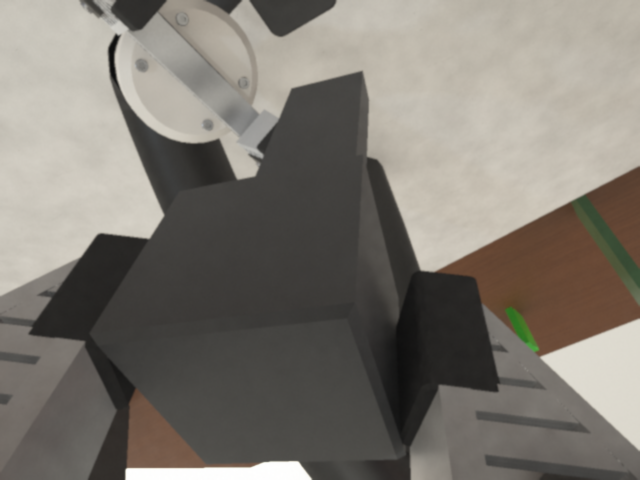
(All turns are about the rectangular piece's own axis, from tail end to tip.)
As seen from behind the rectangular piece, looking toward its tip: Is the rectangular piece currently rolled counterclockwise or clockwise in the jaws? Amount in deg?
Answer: 20° counterclockwise

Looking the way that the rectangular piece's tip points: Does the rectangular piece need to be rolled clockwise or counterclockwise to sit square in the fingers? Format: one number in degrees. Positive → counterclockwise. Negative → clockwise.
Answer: -20
